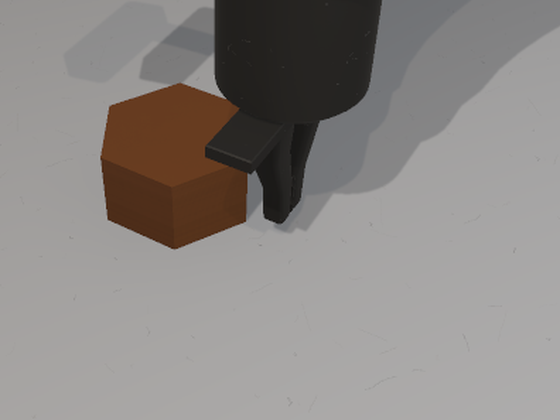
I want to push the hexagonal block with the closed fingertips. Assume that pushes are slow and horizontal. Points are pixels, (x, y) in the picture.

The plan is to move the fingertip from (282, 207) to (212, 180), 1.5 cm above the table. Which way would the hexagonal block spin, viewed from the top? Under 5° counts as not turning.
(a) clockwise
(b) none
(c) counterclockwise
b

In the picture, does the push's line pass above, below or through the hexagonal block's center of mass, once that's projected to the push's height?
Through it

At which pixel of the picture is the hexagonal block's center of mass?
(177, 163)

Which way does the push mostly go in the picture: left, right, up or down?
left
